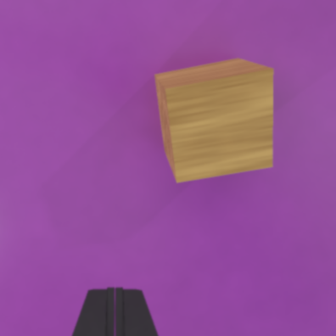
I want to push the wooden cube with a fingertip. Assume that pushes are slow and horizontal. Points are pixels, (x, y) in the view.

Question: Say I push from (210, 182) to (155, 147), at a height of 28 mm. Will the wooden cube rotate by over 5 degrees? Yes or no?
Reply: Yes
